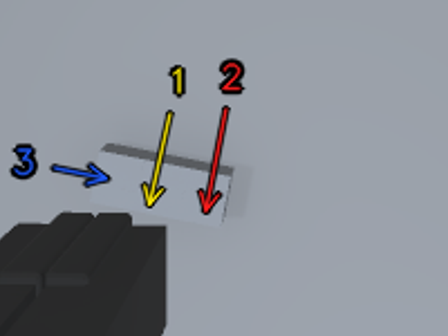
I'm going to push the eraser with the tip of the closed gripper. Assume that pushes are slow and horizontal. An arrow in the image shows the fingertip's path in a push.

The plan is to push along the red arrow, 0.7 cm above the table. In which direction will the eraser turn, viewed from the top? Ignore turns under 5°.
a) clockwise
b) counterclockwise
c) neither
a
